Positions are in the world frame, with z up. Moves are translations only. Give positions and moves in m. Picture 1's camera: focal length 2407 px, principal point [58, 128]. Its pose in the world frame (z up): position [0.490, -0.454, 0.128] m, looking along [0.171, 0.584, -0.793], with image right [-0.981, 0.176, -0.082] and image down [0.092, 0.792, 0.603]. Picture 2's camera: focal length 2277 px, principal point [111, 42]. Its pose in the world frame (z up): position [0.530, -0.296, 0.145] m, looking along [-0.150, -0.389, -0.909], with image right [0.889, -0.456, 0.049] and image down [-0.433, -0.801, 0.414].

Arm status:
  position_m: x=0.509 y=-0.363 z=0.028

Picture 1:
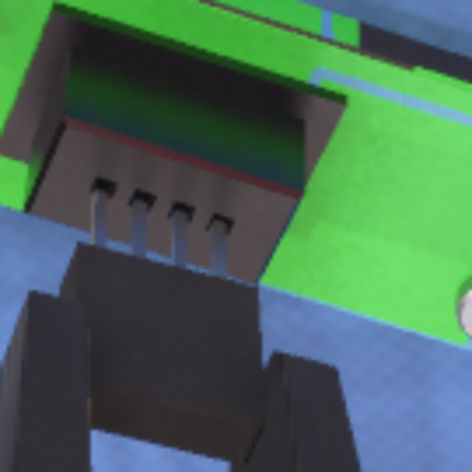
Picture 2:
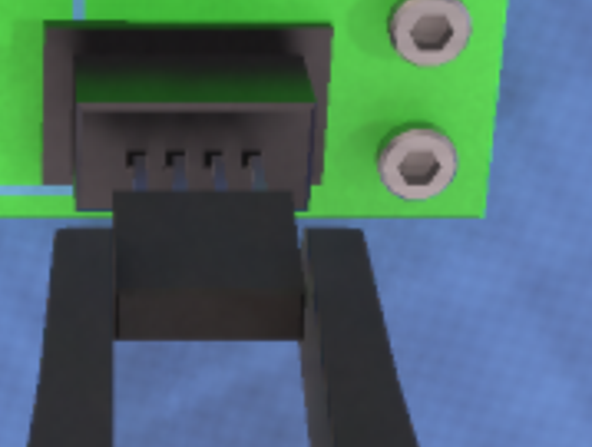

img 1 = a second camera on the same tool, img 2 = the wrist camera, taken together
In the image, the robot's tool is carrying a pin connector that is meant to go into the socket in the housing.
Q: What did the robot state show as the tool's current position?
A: x=0.509 y=-0.363 z=0.028

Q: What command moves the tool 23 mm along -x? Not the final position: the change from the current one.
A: x=-0.023 y=0.000 z=0.000
